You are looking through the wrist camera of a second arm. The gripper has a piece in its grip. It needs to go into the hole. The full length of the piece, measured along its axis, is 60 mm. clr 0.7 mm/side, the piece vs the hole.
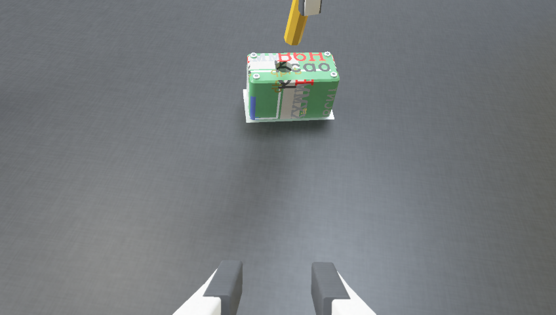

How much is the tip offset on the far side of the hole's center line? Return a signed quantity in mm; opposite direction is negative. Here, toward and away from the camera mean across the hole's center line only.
1.0
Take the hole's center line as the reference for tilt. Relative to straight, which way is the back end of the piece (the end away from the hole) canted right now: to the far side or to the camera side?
Camera side
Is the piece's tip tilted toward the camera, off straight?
No.
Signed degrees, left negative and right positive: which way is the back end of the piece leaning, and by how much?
+6°
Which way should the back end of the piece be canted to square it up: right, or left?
It should be canted left.
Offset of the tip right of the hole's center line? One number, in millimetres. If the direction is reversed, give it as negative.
3.8
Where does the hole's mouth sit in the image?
(284, 66)
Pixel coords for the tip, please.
(292, 40)
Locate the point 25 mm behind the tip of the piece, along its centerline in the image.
(298, 14)
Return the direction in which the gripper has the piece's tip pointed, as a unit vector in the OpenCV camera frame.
[-0.17, 0.50, 0.85]
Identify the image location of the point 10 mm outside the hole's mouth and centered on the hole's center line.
(285, 57)
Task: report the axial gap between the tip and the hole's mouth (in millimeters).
26.7 mm
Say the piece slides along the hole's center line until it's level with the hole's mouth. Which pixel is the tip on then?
(288, 66)
